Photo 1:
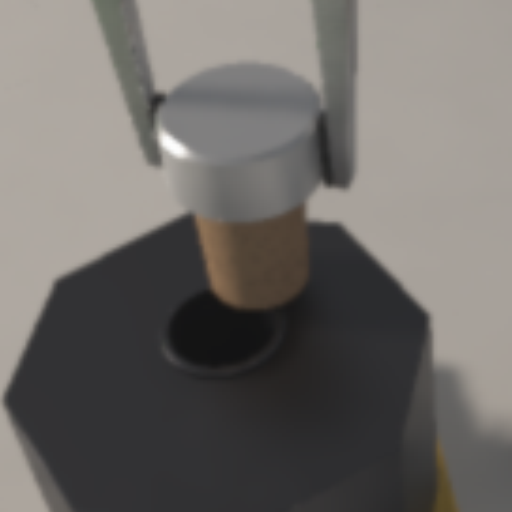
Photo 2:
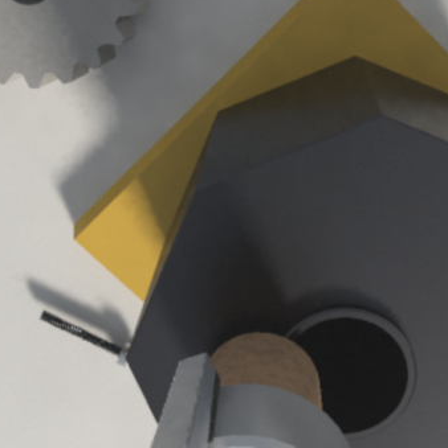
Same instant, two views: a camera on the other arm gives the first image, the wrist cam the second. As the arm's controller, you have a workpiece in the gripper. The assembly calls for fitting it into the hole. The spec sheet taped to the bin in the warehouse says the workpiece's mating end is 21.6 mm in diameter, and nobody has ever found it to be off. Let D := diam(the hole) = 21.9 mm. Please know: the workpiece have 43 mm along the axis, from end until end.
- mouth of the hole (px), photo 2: [344, 376]
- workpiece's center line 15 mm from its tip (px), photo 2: [255, 433]
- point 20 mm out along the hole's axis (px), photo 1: [206, 254]
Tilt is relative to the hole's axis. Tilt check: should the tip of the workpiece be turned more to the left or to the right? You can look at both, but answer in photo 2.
left
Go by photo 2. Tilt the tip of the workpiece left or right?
Left
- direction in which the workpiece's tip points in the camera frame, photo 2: [0.03, -0.22, 0.97]
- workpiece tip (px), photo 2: [260, 386]
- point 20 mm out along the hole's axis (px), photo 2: [352, 439]
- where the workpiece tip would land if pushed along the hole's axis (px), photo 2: [260, 382]
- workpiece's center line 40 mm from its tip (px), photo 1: [239, 118]
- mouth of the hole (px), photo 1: [222, 325]
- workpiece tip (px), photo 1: [259, 273]
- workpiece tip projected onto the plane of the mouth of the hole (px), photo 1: [260, 278]
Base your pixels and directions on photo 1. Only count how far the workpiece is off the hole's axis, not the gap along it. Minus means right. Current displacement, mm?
-9 mm
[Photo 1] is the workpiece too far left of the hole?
no
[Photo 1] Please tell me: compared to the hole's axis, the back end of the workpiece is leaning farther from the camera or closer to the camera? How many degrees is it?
farther, 1°
